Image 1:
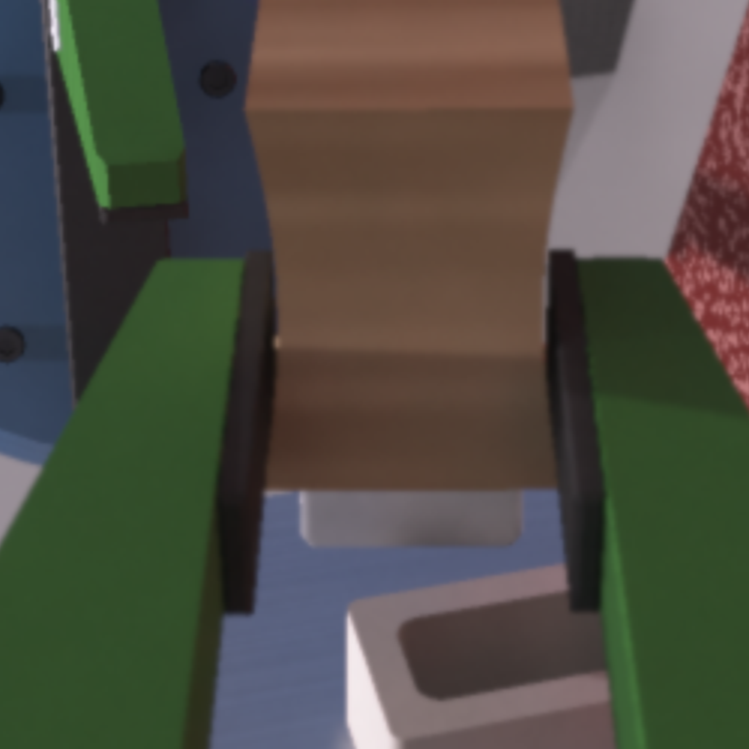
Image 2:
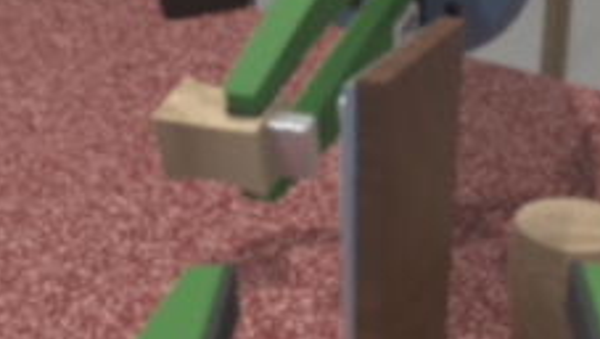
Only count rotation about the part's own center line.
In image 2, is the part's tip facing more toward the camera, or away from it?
Toward
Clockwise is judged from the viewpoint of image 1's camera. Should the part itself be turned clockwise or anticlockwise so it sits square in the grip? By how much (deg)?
0°
